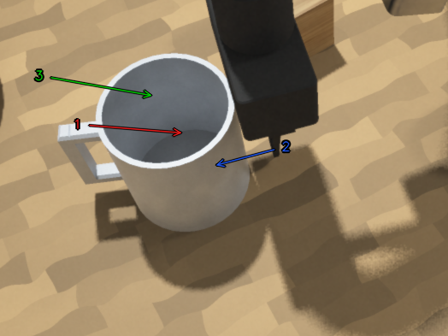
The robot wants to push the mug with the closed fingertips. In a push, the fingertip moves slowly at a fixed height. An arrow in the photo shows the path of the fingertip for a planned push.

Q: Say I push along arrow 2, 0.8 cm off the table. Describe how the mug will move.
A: It slides along with almost no turn.

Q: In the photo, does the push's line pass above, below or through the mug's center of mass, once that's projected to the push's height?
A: Through it

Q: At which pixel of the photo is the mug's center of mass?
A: (172, 152)

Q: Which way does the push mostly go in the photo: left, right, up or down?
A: left
